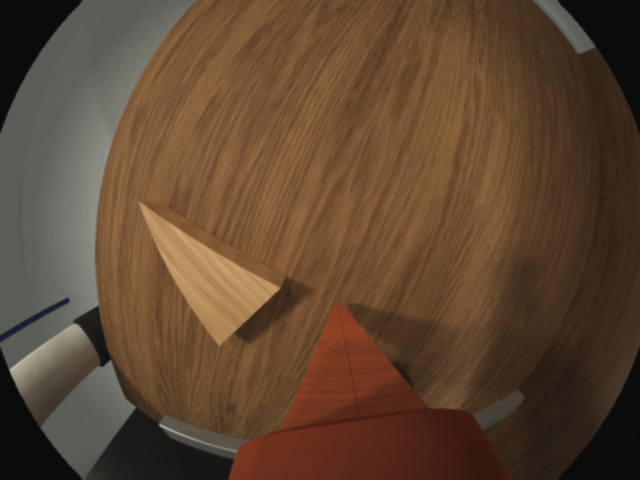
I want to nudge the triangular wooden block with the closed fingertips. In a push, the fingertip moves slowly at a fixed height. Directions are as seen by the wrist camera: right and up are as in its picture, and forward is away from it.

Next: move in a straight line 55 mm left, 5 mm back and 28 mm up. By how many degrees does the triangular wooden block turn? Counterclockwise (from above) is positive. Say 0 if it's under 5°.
14
